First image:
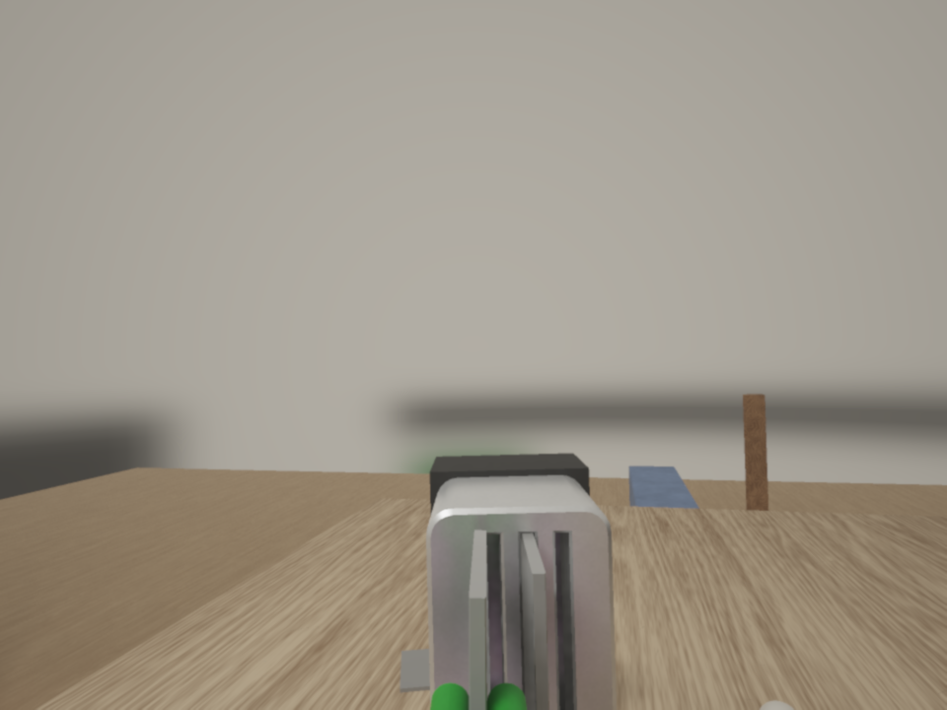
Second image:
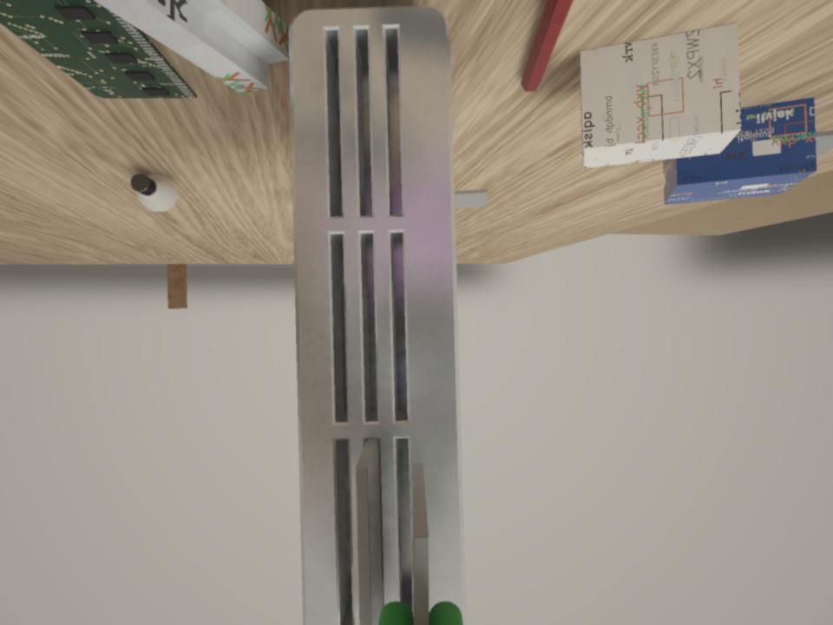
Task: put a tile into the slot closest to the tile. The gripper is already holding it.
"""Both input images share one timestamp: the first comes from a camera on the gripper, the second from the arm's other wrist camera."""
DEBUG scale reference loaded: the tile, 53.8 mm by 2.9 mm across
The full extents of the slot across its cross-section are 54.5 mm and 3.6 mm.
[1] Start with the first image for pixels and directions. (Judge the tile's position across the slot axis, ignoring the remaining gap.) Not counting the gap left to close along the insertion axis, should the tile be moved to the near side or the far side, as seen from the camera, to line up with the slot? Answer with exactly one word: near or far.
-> far
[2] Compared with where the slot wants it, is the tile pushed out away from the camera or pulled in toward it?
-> Pulled in
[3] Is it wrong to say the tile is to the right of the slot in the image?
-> Yes
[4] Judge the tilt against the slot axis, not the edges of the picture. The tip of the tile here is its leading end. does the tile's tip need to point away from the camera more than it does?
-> no
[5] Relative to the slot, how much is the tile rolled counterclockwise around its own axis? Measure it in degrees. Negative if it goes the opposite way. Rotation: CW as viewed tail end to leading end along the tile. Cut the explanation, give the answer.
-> -1
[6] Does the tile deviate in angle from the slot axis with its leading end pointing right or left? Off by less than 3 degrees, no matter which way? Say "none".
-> none
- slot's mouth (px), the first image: (496, 643)
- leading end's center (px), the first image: (480, 644)
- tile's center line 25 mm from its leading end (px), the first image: (479, 705)
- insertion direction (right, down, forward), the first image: [0.01, 0.01, 1.00]
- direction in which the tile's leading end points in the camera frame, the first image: [0.02, 0.04, 1.00]
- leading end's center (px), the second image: (418, 562)
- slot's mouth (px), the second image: (404, 534)
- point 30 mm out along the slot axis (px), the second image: (400, 591)
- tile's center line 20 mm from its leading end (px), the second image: (419, 608)
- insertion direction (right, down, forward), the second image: [0.01, 0.01, 1.00]
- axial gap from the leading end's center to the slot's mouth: 8.5 mm
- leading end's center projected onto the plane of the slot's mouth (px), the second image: (418, 547)
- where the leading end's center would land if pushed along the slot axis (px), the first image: (480, 627)
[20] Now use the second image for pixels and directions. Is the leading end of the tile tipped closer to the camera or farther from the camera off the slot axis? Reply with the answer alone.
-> closer
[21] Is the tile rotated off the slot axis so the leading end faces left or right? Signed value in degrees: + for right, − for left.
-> -1
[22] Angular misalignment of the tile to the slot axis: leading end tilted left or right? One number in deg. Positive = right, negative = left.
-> -1
